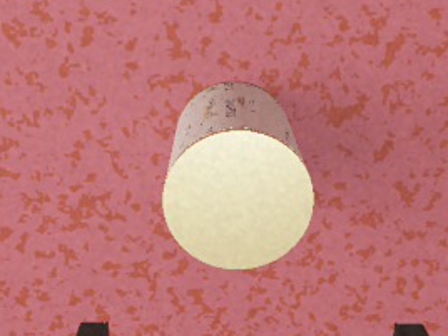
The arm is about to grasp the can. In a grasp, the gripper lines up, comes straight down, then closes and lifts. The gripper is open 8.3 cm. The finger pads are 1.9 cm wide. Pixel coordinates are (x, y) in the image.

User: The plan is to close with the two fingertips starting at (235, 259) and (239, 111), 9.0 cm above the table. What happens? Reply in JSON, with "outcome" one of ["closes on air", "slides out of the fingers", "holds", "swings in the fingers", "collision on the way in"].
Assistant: {"outcome": "holds"}
